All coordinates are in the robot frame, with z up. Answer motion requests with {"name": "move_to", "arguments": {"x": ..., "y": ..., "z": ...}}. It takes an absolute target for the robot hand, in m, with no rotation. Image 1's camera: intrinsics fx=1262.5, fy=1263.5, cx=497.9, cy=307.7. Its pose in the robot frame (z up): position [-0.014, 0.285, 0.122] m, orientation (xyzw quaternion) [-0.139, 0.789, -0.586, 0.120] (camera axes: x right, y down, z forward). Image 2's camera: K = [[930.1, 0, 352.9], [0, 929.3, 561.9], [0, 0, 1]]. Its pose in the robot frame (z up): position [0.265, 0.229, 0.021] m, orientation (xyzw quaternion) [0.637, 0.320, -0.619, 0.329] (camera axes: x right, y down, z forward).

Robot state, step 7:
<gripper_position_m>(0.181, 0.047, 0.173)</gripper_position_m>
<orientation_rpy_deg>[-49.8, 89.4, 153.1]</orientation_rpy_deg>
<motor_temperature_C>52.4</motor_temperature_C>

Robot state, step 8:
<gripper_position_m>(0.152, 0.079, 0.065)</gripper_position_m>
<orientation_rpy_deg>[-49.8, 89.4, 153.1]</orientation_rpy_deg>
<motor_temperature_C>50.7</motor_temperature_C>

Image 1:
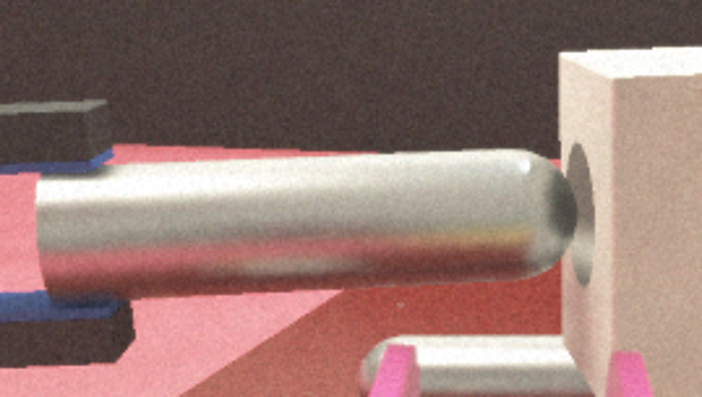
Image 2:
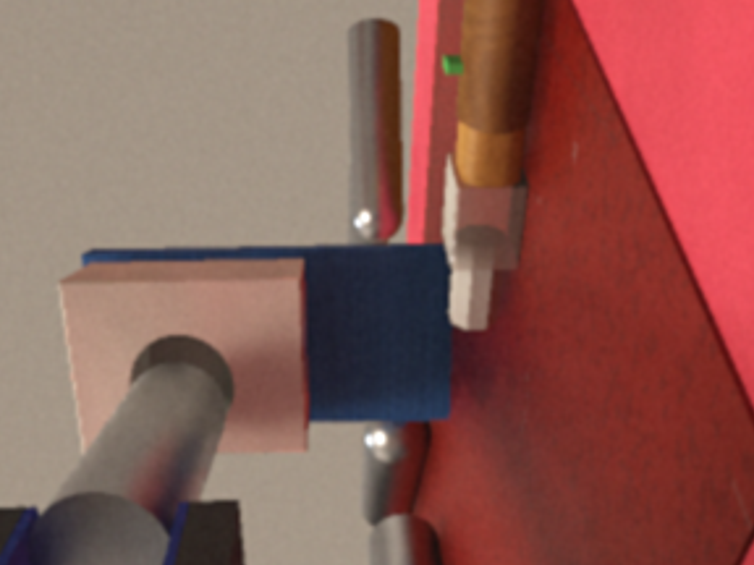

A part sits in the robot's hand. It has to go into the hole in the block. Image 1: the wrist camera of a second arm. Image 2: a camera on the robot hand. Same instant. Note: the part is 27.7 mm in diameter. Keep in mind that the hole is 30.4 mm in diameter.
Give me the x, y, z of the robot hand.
(0.152, 0.079, 0.065)
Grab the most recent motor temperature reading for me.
50.7 C
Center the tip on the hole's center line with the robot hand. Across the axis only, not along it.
{"name": "move_to", "arguments": {"x": 0.150, "y": 0.082, "z": 0.065}}
